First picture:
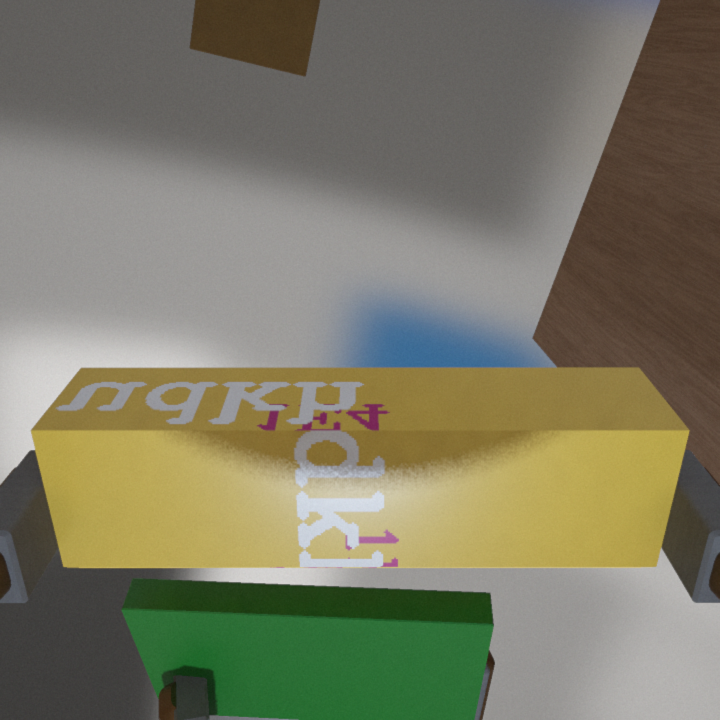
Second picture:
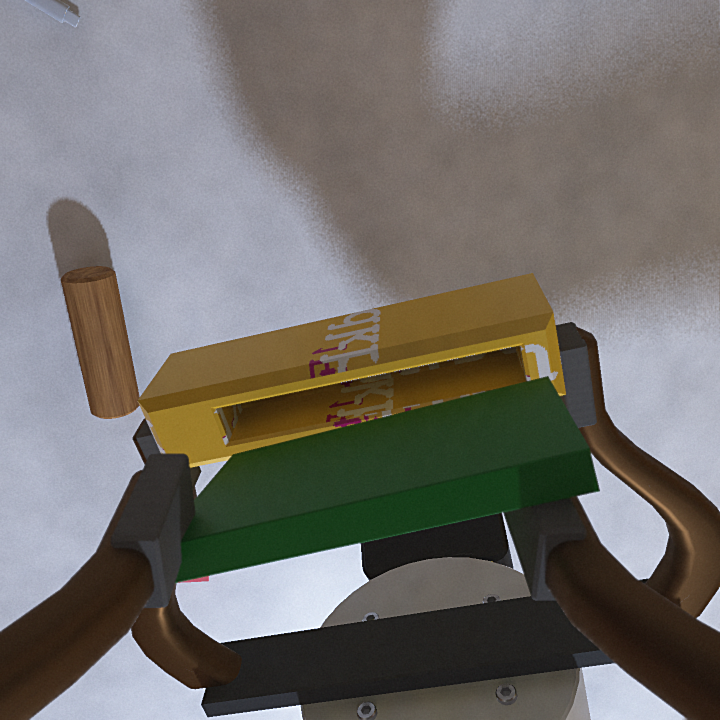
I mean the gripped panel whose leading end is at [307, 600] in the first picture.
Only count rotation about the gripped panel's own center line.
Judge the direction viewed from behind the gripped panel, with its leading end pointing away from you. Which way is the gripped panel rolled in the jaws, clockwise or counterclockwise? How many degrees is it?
counterclockwise, 16 deg

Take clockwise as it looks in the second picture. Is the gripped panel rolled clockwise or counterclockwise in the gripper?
counterclockwise

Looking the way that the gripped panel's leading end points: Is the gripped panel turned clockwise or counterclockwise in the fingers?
counterclockwise
